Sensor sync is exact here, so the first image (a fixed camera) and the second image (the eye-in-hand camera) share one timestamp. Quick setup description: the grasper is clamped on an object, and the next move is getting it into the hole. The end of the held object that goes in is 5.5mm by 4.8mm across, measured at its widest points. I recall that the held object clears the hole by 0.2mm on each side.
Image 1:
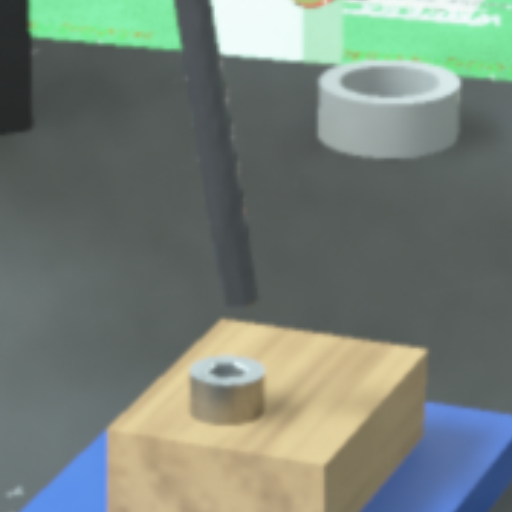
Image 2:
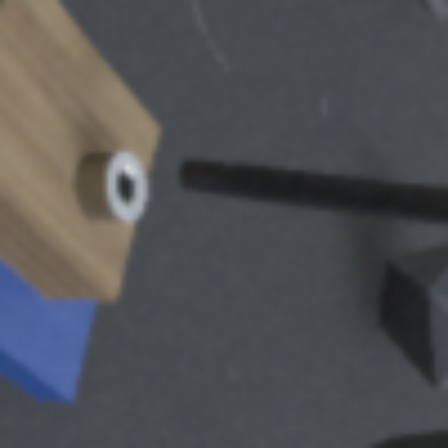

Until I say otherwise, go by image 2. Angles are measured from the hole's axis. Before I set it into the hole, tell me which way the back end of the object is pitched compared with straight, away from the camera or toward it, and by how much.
Toward the camera by 6°
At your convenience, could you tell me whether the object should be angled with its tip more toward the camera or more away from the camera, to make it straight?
Toward
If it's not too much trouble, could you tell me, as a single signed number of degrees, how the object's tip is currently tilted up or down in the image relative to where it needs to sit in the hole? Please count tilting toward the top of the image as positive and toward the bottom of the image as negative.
+8°
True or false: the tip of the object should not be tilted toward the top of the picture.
True
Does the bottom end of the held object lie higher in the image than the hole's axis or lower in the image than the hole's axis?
higher
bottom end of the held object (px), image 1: [241, 302]
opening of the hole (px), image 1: [227, 370]
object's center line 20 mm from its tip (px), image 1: [220, 172]
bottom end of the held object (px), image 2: [187, 173]
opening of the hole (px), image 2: [126, 186]
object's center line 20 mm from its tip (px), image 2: [290, 187]
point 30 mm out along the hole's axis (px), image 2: [288, 180]
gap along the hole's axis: 11.1 mm
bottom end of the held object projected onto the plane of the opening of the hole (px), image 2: [130, 175]
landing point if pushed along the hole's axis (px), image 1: [240, 372]
